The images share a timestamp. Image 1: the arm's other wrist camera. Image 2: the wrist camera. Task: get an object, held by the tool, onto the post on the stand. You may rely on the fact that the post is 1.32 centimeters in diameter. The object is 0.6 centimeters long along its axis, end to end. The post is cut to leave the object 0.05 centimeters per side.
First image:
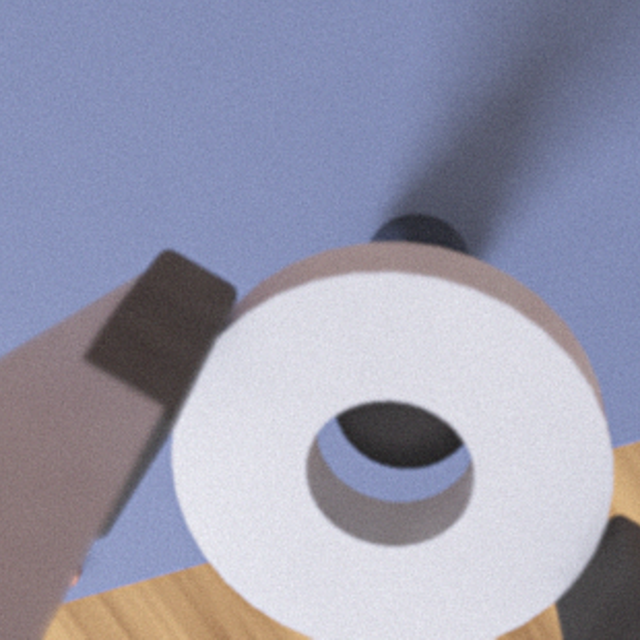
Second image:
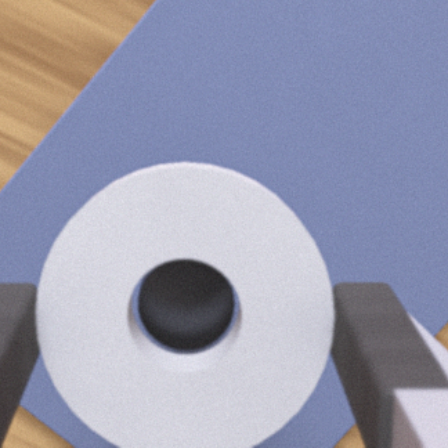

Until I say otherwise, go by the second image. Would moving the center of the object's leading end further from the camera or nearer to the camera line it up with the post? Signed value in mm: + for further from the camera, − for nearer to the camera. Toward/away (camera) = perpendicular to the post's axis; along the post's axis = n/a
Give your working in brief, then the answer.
The second image: leading end at (185, 301), post at (186, 304)
The first image: leading end at (396, 433), post at (406, 403)
Let g be the gap along the axis, d the offset away from the second image's camera, and s the offset to the right in the second image
s ≈ -0.1 mm
In the second image it looks -0.3 mm out along the axis: 0.35 g + 0.94 d = -0.3
In the first image it looks 2.6 mm out along the axis: 0.43 g - 0.79 d - 0.44 s = 2.6
Solving: g = 3.2 mm, d = -1.5 mm
So: 1.5
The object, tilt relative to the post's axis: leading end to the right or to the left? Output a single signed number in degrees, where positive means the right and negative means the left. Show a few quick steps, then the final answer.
Leading end at (185, 301)
10 mm back along its center line: (183, 324)
If it were straight, that would be at (184, 331)
The difference has a component of 1.2 px to the left
At about 8.47 px/mm, that's 1.2 / 8.47 = 0.1 mm
Its rear end leans asin(0.1 / 10) = 1° that way, so its leading end points to the right
So: 1
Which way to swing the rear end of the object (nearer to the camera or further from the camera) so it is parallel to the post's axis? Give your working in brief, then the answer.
If it were straight, the object would be seen about 20° from end-on
It's seen about 15° from end-on
Its rear end leans 20 - 15 = 5° nearer to the camera, so its leading end points further from the camera
So: Further
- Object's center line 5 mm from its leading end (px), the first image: (391, 465)
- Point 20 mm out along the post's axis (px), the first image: (396, 524)
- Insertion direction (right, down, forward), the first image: [0.04, -0.23, 0.97]
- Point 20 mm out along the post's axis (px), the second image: (184, 370)
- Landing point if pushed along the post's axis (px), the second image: (185, 293)
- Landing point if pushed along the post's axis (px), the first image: (397, 416)
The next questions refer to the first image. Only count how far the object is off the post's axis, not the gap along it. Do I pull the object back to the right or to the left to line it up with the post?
right
